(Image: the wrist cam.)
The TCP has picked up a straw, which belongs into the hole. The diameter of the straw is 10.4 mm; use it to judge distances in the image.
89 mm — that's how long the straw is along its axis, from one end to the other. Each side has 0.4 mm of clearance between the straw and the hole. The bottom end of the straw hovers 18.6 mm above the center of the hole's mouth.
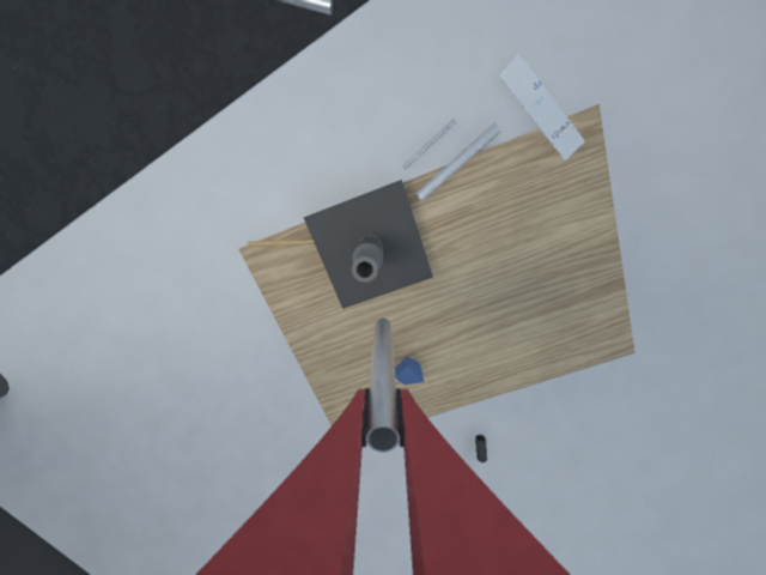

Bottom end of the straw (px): (383, 326)
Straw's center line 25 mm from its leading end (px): (383, 344)
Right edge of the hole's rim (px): (373, 270)
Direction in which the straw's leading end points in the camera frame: [0.00, -0.27, 0.96]
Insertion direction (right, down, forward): [0.00, -0.29, 0.96]
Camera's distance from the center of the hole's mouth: 18.6 cm
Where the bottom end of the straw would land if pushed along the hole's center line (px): (383, 314)
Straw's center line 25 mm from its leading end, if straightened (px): (383, 345)

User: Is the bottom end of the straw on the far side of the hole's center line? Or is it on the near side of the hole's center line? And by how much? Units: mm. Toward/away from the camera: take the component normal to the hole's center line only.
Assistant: 29.7 mm to the far side

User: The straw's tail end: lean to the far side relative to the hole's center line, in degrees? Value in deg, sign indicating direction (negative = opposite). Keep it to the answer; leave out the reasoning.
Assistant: -1

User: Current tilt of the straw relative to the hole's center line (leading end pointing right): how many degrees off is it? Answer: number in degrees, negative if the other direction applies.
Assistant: 0

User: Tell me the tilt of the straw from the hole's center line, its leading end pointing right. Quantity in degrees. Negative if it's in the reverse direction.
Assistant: 0
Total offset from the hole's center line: 33.1 mm
